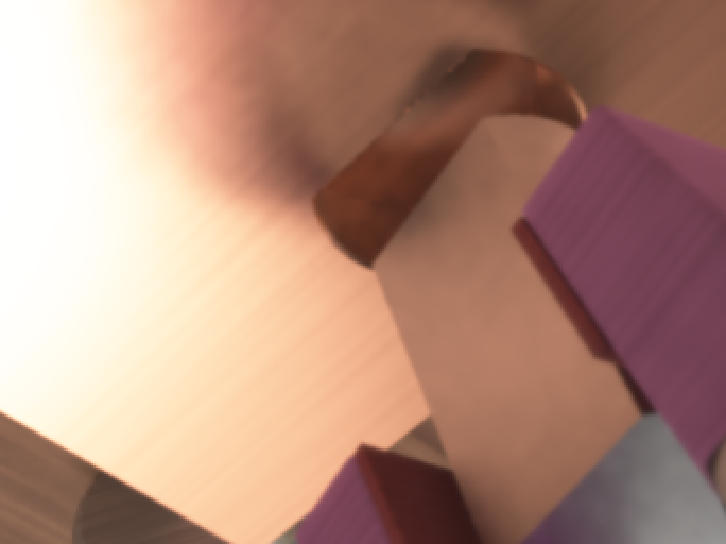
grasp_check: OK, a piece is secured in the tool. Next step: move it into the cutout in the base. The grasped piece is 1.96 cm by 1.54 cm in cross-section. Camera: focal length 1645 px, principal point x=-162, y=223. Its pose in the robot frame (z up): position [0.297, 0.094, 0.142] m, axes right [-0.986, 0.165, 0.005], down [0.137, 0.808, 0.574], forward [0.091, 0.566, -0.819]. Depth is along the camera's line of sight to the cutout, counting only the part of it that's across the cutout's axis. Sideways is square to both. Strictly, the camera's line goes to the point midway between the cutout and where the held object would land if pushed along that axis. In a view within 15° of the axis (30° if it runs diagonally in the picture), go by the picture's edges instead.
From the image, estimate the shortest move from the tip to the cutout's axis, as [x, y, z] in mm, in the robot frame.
[1.2, -1.1, 0.0]
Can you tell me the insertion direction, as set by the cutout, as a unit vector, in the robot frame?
[0.00, 0.00, -1.00]
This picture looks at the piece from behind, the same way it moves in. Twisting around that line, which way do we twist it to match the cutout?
Clockwise.
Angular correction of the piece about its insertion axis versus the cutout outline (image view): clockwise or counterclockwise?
clockwise
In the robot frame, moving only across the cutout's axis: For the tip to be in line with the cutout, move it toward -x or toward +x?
+x
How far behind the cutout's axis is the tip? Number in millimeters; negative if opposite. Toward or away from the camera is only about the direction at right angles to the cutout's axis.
2
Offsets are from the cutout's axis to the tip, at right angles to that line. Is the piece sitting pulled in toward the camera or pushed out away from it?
Pushed out away from the camera, 2 mm.
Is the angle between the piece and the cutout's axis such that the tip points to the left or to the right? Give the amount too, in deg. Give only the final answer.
2 degrees right
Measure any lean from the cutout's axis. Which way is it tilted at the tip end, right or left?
right
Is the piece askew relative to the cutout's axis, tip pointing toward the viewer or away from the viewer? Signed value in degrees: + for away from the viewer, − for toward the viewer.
-3
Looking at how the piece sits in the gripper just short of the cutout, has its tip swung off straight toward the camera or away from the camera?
Its tip has swung 3° toward the camera.
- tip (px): x=483, y=213
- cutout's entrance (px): x=449, y=169
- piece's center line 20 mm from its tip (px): x=568, y=384
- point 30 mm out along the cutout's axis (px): x=583, y=406
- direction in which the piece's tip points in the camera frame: [0.00, -0.62, 0.78]
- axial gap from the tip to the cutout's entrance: 5 mm
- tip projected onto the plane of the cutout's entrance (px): x=463, y=178
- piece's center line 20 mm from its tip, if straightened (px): x=574, y=372
